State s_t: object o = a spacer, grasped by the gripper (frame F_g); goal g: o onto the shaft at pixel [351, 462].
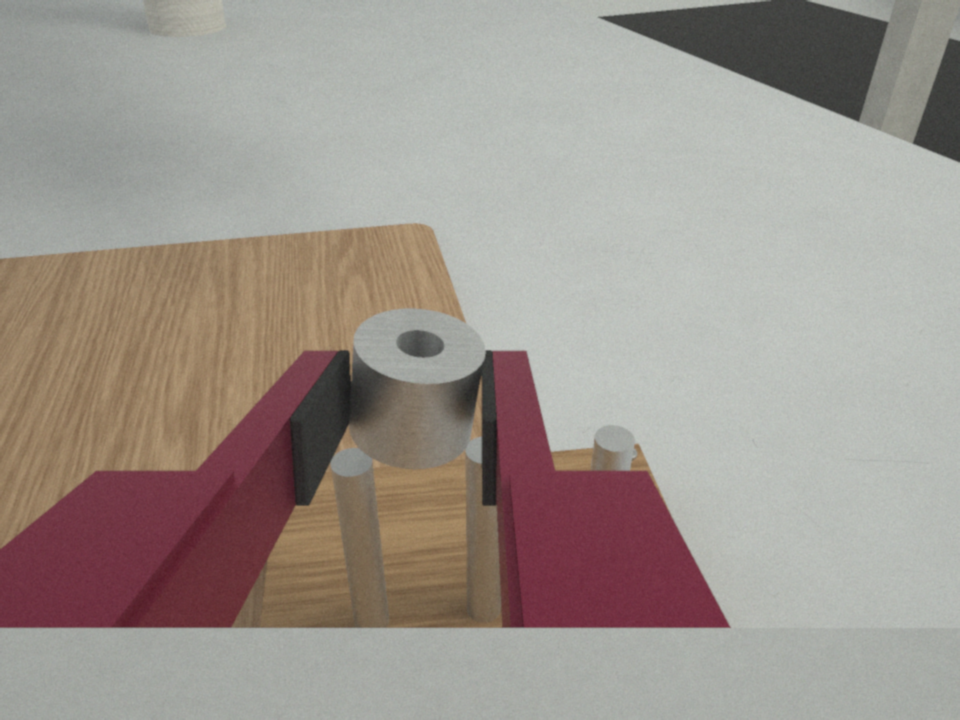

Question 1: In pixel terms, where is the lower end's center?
[410, 427]

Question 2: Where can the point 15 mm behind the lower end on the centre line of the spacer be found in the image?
[417, 371]

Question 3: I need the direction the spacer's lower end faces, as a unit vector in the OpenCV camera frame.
[-0.14, 0.81, 0.57]

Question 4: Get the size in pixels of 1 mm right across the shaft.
4.6

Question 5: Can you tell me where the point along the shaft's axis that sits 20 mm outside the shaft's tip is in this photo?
[342, 391]

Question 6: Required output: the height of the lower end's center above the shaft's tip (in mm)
10.1

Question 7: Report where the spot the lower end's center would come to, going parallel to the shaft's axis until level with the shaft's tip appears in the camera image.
[412, 462]

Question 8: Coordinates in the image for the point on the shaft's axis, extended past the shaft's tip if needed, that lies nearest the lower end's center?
[347, 427]

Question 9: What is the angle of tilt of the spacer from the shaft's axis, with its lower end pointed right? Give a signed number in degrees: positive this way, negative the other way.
-8

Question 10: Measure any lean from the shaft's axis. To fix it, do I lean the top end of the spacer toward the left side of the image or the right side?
Left side

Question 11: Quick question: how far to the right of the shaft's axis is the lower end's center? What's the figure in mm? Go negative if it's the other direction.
13.4

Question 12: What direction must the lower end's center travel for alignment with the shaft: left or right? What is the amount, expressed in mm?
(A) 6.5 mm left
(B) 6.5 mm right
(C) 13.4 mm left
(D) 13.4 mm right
C

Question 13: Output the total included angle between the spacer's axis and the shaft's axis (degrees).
8
